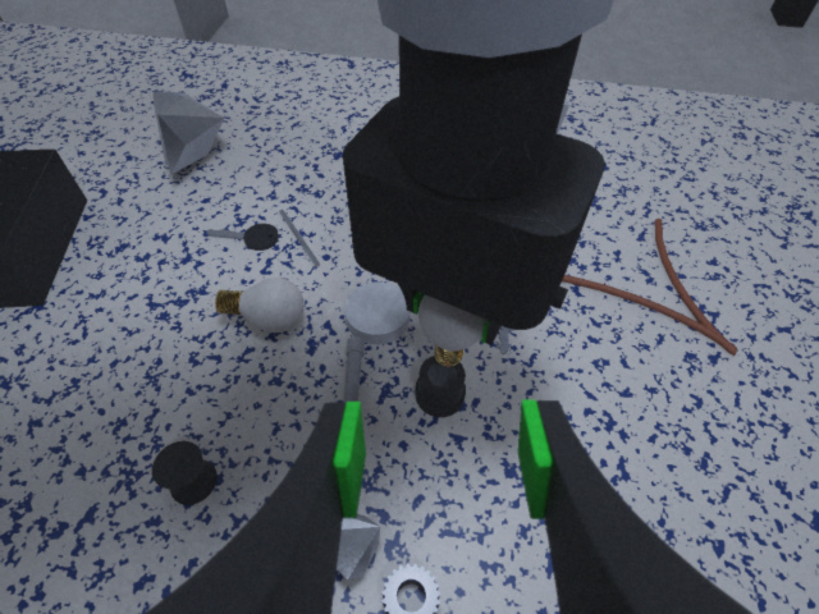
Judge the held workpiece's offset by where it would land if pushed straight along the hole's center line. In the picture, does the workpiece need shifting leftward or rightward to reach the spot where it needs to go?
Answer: It needs shifting leftward.
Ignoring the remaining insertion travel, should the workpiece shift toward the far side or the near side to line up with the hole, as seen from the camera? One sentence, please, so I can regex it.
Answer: It should shift toward the near side.
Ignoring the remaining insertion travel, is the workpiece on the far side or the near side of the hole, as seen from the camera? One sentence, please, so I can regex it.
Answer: It is on the far side.
